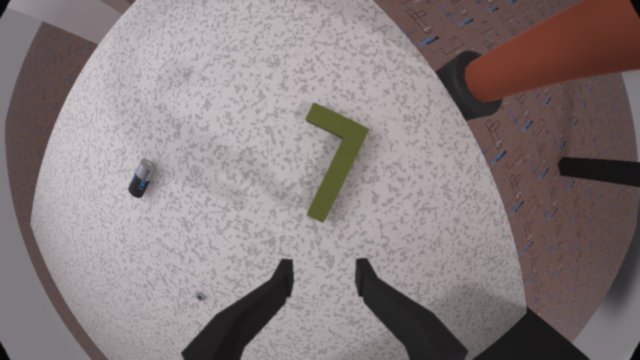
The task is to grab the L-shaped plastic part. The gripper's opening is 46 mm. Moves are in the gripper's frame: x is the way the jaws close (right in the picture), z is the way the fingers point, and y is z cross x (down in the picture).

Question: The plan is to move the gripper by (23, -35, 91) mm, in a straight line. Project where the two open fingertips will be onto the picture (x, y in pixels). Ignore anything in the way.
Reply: (324, 200) and (365, 200)

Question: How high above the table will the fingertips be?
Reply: 6 mm

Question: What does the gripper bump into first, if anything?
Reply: The L-shaped plastic part
